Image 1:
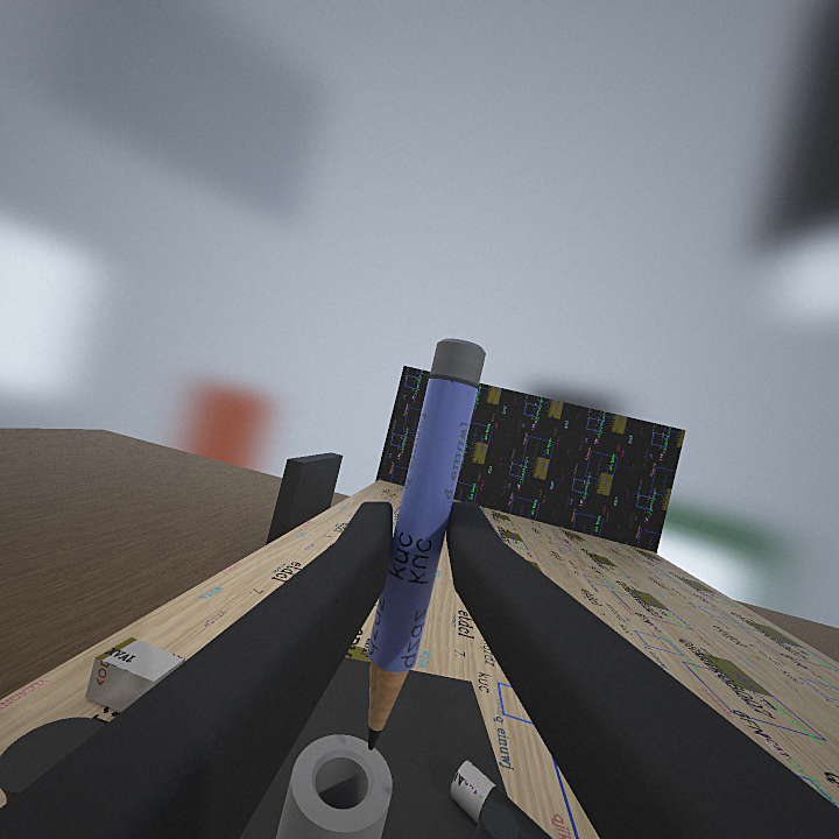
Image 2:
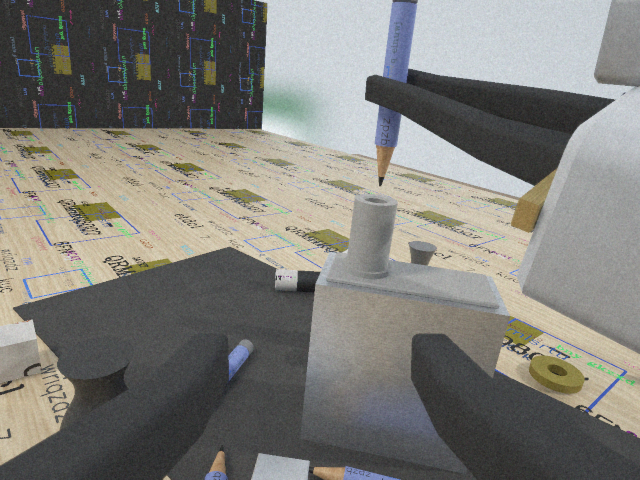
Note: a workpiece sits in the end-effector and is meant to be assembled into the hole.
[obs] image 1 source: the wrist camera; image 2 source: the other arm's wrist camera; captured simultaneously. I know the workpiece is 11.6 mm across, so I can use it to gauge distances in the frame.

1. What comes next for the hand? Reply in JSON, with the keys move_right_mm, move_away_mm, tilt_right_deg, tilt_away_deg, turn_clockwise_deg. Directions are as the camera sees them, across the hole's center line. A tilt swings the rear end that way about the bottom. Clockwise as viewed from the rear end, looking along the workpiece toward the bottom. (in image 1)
{"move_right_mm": -4.5, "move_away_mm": -2.2, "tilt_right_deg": 1, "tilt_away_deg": 0, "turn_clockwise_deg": 0}
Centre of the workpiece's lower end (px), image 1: (370, 748)
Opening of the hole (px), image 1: (343, 777)
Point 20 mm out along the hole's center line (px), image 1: (364, 689)
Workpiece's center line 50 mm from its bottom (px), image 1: (419, 534)
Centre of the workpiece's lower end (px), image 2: (380, 186)
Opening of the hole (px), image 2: (376, 199)
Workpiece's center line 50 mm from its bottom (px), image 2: (393, 86)
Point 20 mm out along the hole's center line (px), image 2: (381, 161)
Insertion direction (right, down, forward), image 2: [-0.09, 0.93, 0.35]
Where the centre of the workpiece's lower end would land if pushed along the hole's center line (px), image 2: (378, 197)
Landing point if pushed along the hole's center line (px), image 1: (364, 774)
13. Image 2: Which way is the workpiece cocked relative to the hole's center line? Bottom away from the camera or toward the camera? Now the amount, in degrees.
Away, 1 degree
